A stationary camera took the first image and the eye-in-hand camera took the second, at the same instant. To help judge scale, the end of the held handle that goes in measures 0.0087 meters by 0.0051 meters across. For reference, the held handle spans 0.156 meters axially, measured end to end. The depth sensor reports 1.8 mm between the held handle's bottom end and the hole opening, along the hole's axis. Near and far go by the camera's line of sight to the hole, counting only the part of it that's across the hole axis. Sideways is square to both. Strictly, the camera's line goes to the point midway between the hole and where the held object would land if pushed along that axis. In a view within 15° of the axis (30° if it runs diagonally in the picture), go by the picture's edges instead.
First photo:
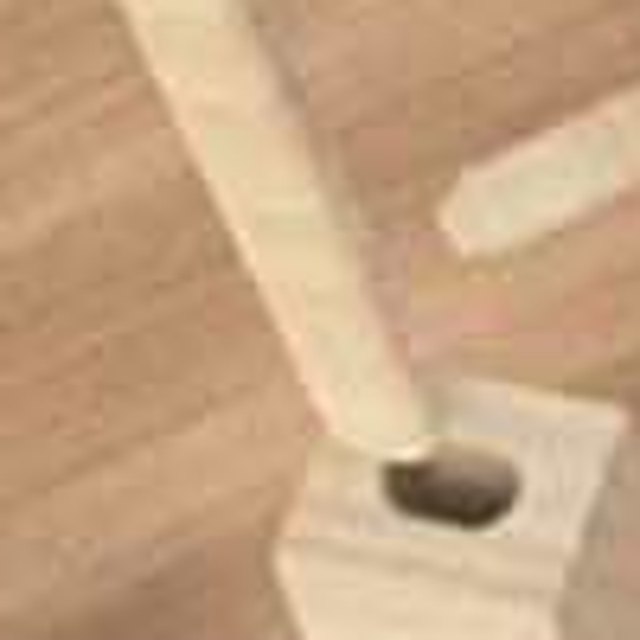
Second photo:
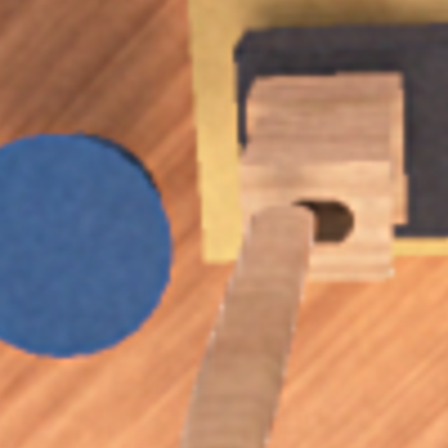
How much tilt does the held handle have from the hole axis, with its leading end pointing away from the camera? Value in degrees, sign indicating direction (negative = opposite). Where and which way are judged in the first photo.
2
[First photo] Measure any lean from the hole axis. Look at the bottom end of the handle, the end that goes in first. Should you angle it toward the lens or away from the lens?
toward
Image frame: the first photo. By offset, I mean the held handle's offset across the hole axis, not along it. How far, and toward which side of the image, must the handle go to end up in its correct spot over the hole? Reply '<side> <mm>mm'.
right 2.3mm
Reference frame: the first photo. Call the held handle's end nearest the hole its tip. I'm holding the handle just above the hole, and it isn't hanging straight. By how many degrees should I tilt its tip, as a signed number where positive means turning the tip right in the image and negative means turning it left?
-3°
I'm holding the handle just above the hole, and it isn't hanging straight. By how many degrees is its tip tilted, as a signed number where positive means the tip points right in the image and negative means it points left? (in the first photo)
3°
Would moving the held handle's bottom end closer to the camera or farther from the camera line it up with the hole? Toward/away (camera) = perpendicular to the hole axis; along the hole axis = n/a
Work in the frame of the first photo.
closer
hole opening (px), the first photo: [450, 483]
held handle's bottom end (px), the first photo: [398, 439]
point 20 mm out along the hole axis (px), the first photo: [403, 342]
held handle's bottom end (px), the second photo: [285, 215]
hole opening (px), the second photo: [316, 222]
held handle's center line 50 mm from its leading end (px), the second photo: [244, 365]
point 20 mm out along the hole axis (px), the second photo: [309, 265]
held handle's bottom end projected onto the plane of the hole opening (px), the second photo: [286, 211]
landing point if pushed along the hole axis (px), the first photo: [403, 451]
